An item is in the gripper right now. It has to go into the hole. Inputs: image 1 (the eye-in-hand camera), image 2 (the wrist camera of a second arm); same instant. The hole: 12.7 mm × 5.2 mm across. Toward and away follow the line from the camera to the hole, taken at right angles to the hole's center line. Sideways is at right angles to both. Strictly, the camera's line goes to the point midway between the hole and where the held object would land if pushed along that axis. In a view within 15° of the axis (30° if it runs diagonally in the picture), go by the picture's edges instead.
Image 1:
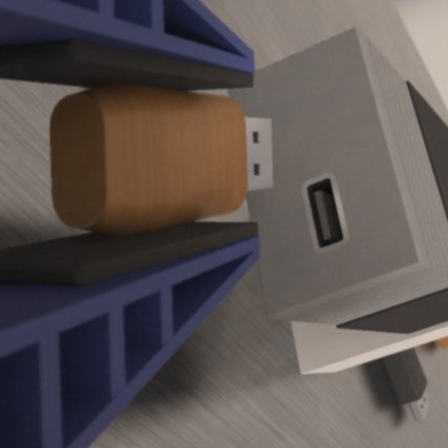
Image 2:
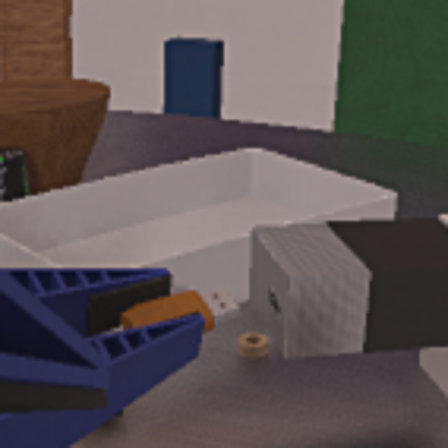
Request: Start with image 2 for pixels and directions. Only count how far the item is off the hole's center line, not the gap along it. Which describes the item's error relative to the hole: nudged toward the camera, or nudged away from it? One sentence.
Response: It's nudged away from the camera.
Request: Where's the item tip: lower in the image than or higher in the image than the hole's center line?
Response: Higher
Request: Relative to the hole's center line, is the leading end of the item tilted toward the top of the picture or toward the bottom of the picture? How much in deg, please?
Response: Up, 10 degrees
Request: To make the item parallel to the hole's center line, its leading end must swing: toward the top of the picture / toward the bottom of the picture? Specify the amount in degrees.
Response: Down, 10 degrees
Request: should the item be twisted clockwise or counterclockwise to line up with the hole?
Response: counterclockwise
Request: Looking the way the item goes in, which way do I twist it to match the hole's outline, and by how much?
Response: Counterclockwise, 20°
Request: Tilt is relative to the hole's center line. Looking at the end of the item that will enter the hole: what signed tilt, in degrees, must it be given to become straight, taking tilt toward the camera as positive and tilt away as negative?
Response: 15°
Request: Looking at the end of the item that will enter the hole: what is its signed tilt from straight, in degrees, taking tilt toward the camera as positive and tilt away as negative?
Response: -15°
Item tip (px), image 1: (261, 153)
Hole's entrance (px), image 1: (324, 212)
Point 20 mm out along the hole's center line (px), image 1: (267, 187)
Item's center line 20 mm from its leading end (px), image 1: (191, 156)
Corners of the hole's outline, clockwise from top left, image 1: (306, 186), (329, 177), (344, 239), (319, 249)
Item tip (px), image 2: (231, 301)
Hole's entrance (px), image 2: (274, 300)
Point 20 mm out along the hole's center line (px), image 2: (219, 305)
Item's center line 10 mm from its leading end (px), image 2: (207, 308)
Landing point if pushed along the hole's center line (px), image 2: (266, 298)
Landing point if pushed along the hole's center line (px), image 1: (298, 172)
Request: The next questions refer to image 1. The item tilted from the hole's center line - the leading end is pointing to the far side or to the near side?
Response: Far side
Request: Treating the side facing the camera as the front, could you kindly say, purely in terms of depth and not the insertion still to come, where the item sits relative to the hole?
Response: Behind it
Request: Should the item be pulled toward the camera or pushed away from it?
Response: pulled
